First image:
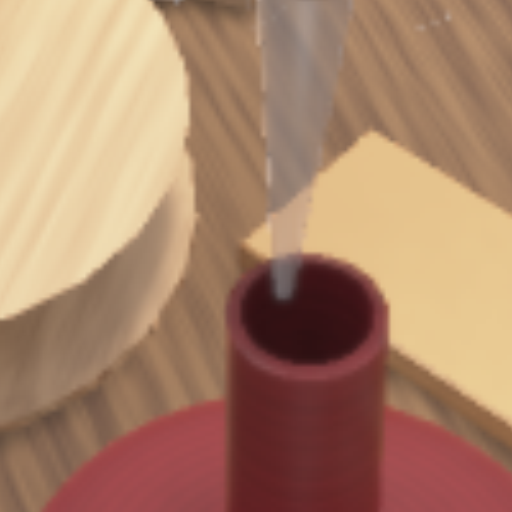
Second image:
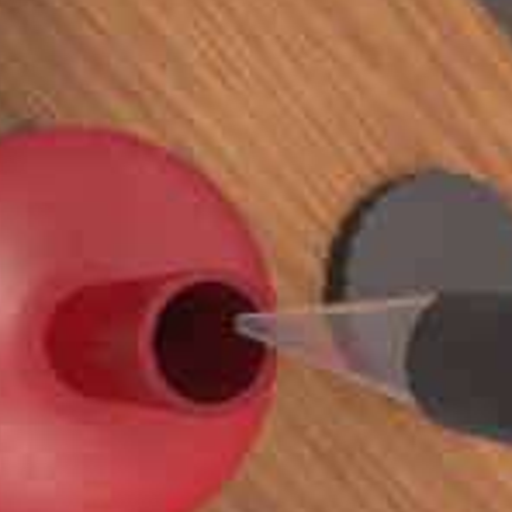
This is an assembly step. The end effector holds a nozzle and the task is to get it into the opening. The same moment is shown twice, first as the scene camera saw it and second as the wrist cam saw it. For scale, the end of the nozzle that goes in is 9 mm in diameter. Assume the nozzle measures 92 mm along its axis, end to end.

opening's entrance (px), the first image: (307, 312)
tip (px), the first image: (282, 291)
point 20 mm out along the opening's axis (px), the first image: (310, 171)
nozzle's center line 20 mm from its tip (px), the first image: (294, 138)
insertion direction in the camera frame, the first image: [0.06, 0.77, 0.63]
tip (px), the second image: (242, 323)
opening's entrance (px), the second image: (210, 342)
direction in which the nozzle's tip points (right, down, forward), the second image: [-0.39, -0.16, 0.90]
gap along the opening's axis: 4.4 mm
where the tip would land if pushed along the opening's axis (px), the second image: (226, 323)
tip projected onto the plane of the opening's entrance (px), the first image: (282, 321)

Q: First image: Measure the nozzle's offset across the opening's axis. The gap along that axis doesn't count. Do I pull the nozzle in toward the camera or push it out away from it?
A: Push it out away from the camera, 1.2 mm.

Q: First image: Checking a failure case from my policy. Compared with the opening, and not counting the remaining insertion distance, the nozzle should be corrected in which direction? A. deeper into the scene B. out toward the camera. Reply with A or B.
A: A

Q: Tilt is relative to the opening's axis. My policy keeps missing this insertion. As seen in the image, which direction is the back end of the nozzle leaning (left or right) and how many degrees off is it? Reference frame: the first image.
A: Right, 2 degrees

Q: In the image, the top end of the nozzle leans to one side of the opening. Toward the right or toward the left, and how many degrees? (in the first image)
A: Toward the right, 2°

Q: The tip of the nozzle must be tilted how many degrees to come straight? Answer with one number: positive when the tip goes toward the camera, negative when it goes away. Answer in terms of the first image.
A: -3°

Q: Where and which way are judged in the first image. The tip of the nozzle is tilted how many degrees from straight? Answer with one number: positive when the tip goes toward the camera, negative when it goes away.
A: +3°

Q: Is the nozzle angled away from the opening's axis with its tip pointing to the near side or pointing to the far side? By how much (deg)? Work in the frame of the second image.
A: far side, 1 deg
